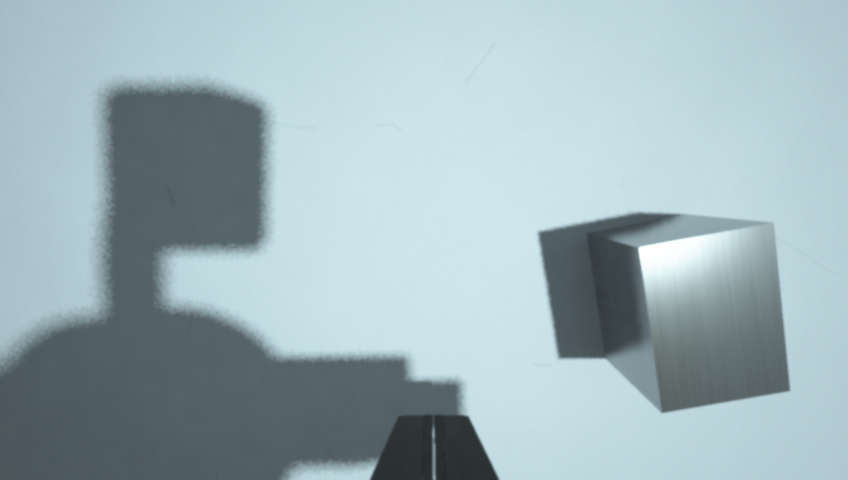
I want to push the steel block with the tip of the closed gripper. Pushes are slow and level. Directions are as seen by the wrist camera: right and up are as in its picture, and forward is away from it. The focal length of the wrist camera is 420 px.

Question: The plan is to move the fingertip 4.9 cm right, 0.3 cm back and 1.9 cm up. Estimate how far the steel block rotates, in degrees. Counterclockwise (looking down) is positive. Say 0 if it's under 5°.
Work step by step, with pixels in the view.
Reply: The push goes from [433, 421] to [657, 339].
In the view, it goes mostly right.
The center of mass is at [675, 302]. Projected to the push's height, it's at [682, 305].
The push's line passes below the center of mass.
Pushing right, below the center of mass, turns it counterclockwise.
Answer: 30
